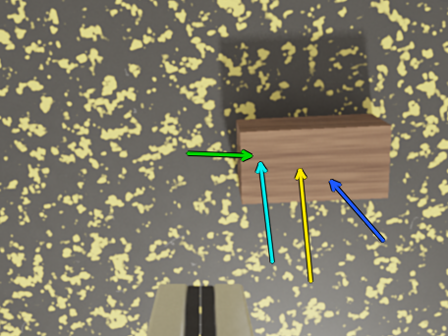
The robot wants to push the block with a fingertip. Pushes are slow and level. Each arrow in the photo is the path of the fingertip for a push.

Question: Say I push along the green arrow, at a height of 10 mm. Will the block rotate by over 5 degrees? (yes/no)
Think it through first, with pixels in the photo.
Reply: The push goes from (188, 153) to (250, 155).
In the photo, it goes mostly right.
The center of mass is at (309, 157).
The push's line passes through the center of mass.
Pushing right, through the center of mass, slides it with almost no turn.
Answer: no
